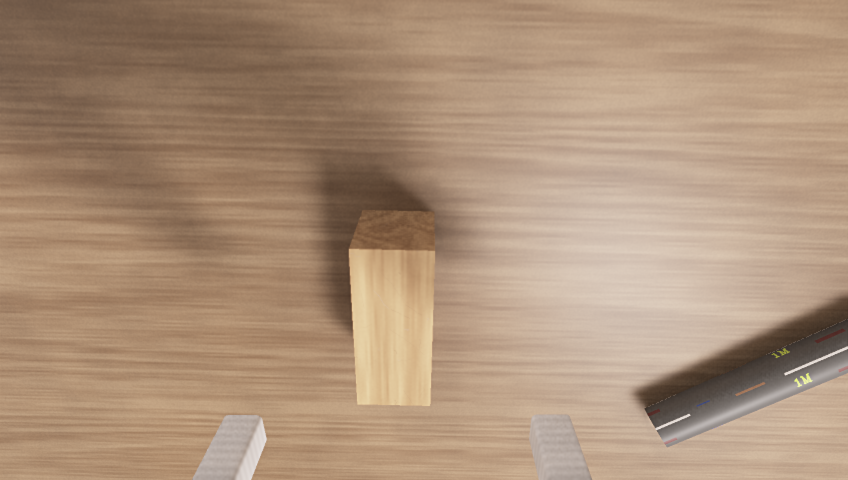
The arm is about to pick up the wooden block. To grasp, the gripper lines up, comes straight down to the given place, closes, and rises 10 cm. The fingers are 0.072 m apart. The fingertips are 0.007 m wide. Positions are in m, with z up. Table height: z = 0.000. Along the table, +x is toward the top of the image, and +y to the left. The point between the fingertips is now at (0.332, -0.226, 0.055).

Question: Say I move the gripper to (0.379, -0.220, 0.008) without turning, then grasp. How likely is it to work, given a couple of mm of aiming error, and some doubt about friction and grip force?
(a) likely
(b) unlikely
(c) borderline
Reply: b
